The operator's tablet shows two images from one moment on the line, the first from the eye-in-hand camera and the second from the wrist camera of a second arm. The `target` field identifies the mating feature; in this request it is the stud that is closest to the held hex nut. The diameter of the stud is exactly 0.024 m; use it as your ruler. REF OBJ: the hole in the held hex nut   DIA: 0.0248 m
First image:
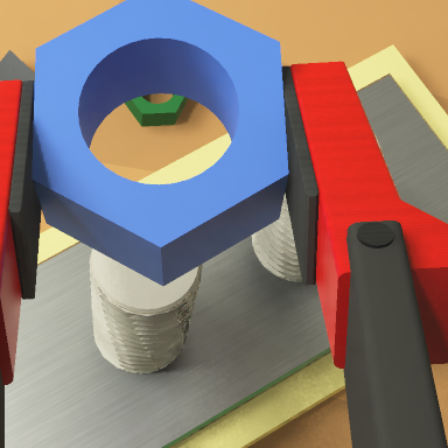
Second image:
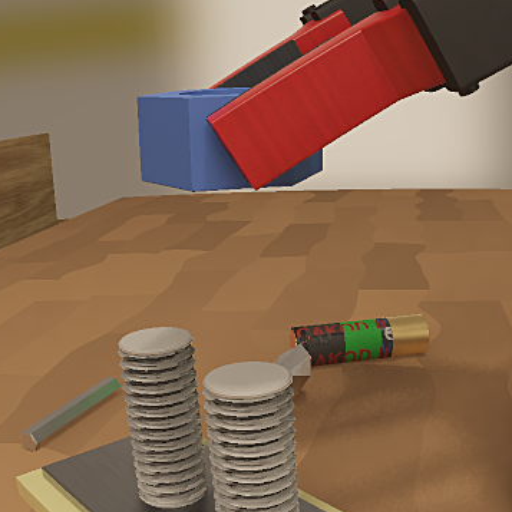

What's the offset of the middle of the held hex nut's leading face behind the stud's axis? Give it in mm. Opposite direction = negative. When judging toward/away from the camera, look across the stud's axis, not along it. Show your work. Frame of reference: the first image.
The first image: bottom at [161, 159], stud at [146, 258]
The second image: bottom at [233, 175], stud at [247, 376]
Let g be the gap along the axis, d the offset away from the first image's camera, and s the offset to the right in the first image
s ≈ 0.9 mm
In the first image it looks 16.7 mm out along the axis: 0.32 g + 0.95 d - 0.01 s = 16.7
In the second image it looks 48.4 mm out along the axis: 0.93 g + 0.36 s = 48.4
Solving: g = 51.7 mm, d = 0.2 mm
Answer: 0.2

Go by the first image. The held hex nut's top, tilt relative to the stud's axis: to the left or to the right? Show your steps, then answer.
Bottom at [161, 159]
20 mm back along its center line: [158, 110]
If it were straight, that would be at [166, 108]
The difference has a component of 7.7 px to the left
At about 6.5 px/mm, that's 7.7 / 6.5 = 1.2 mm
Its top leans asin(1.2 / 20) = 3° that way, so its bottom points to the right
Answer: left
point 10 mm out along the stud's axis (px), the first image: [148, 242]
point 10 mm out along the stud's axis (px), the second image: [244, 339]
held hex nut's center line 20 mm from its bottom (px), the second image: [230, 93]
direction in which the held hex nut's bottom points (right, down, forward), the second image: [0.01, 0.93, 0.36]
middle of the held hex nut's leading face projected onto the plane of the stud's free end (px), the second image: [246, 375]
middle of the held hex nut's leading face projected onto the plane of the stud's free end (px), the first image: [150, 258]

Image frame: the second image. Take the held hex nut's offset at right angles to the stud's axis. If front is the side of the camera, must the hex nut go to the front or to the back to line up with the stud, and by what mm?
To the front, 0.9 mm.

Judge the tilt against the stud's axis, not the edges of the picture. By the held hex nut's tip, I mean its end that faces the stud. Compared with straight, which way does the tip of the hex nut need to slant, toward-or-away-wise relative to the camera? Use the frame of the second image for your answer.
Toward the camera
